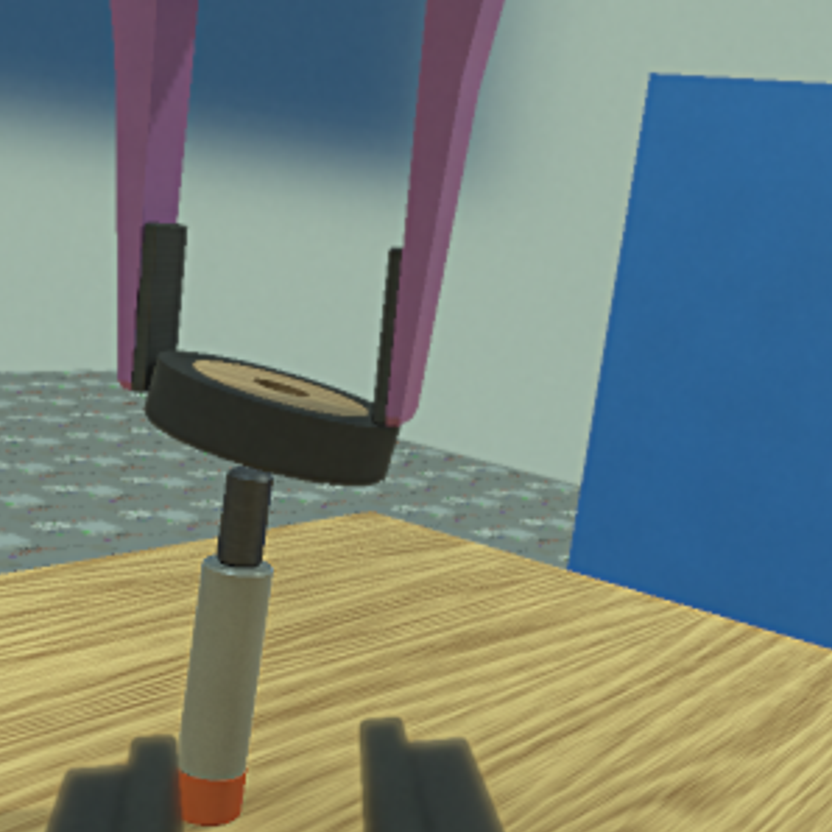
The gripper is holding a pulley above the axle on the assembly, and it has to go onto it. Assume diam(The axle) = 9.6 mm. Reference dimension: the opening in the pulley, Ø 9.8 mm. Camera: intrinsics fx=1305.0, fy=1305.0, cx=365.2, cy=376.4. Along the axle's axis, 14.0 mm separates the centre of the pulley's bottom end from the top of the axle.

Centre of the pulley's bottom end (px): (264, 445)
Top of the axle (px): (251, 471)
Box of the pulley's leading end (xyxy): [143, 406, 384, 488]
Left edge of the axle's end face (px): (231, 468)
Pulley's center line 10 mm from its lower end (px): (281, 388)
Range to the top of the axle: 26.6 cm
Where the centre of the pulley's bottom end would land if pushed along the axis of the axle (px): (253, 527)
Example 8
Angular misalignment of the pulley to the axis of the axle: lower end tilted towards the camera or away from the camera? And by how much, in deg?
Away, 1°
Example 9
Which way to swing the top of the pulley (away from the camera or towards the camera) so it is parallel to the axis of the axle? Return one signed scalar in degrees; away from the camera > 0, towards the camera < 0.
1
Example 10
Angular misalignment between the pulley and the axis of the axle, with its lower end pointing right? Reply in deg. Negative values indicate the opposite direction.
-8
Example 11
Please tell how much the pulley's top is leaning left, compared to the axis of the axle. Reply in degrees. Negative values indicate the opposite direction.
-8
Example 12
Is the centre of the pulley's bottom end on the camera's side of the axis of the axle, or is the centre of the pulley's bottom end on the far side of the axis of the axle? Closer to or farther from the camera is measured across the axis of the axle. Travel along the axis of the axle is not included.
Camera's side
